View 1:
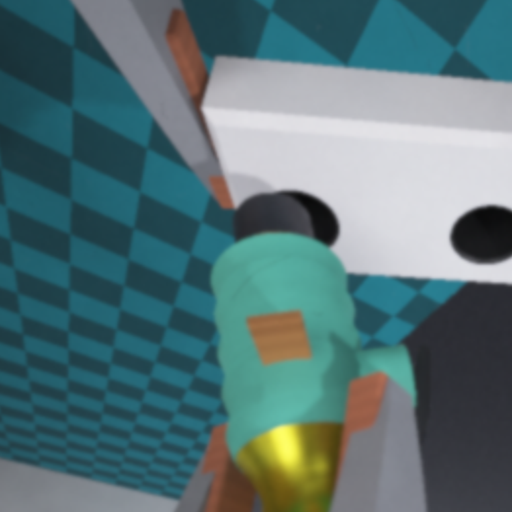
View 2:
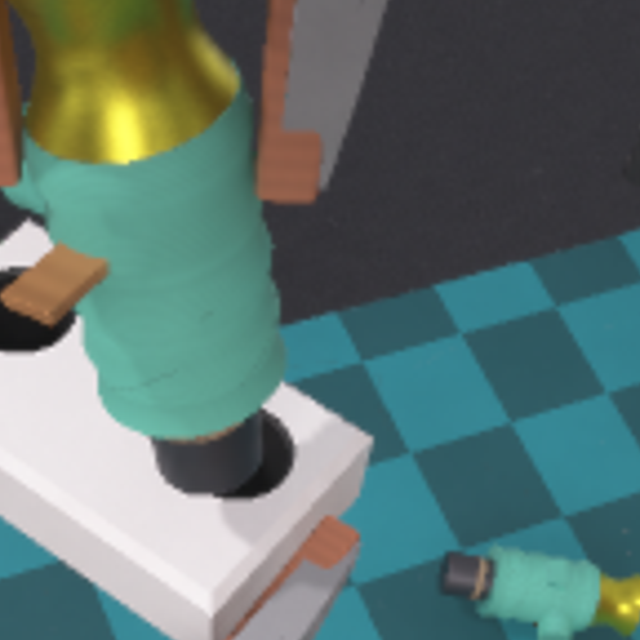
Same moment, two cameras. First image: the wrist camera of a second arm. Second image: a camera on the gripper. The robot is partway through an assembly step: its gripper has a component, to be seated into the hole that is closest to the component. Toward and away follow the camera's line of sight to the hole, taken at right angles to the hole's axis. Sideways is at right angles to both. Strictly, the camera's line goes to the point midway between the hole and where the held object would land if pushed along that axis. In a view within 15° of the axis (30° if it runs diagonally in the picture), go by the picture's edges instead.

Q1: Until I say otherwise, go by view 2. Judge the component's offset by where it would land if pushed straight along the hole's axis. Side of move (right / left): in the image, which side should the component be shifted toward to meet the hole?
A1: Right
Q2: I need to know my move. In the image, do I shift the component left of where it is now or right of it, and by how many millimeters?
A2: Right of it, 3.3 mm
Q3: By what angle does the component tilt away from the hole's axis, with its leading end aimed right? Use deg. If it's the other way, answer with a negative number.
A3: 11.6
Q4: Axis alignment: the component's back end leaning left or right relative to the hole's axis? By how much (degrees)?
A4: Left, 11.6 deg
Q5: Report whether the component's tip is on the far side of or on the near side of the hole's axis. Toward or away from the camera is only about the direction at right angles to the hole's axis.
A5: Near side
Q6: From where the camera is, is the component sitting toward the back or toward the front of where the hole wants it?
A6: front
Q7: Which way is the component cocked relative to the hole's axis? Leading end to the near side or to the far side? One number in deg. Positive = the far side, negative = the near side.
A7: -7.8
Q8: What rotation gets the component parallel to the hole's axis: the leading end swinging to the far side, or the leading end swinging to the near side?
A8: Far side
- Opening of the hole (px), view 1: (299, 223)
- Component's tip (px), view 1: (272, 222)
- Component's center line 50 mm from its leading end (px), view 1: (309, 457)
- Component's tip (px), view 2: (211, 458)
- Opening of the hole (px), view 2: (235, 450)
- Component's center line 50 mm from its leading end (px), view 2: (129, 92)
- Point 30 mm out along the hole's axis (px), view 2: (248, 297)
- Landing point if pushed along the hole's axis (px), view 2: (208, 502)
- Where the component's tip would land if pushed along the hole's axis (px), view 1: (279, 184)
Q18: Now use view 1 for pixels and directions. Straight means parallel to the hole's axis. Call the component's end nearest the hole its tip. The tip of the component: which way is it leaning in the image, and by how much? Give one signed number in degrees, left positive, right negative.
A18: 13.2°
